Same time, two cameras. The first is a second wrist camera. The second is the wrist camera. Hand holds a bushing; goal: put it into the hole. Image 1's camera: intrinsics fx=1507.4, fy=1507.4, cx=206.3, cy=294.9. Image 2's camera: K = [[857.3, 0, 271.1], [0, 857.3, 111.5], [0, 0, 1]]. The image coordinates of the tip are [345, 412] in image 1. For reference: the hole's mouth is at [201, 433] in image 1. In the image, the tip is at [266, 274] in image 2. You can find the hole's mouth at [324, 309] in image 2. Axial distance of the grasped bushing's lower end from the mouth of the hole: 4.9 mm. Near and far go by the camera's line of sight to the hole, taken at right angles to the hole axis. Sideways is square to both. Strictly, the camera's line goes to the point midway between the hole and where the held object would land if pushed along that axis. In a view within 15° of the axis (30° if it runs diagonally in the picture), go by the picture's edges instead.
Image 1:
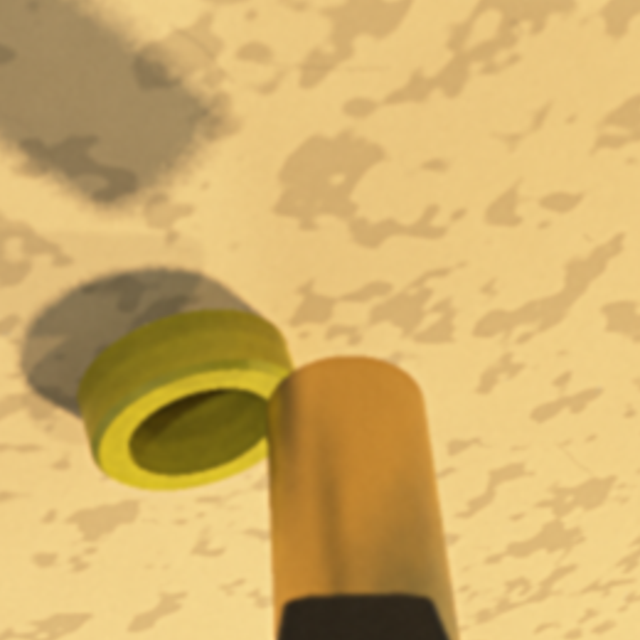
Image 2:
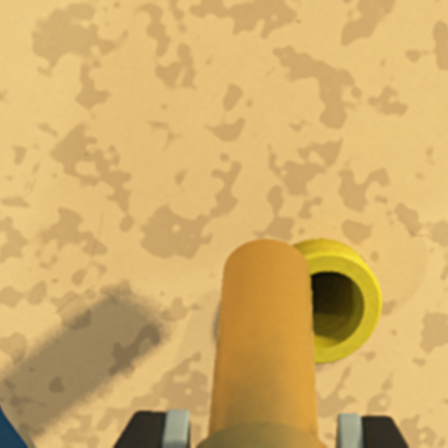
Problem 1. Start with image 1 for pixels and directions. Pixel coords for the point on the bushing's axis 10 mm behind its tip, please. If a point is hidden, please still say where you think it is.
[360, 571]

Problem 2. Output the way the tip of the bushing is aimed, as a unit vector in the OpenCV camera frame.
[0.00, -0.67, 0.75]

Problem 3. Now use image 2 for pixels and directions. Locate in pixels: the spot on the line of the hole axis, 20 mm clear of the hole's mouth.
[387, 418]

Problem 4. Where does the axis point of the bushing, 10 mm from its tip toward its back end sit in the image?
[264, 350]

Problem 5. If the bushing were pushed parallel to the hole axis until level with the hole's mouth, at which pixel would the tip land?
[257, 255]

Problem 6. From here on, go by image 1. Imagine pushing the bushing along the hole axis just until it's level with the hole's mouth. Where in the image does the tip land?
[315, 336]

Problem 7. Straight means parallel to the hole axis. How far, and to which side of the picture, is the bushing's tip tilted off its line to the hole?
12° to the right

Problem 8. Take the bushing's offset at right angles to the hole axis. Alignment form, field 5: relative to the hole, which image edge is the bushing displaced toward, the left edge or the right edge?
Right edge

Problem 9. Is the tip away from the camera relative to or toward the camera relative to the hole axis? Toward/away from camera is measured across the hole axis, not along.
toward

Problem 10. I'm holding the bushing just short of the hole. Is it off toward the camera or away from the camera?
It's off toward the camera.

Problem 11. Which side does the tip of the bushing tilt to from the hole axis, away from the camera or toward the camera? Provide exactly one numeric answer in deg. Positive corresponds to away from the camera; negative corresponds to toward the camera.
14
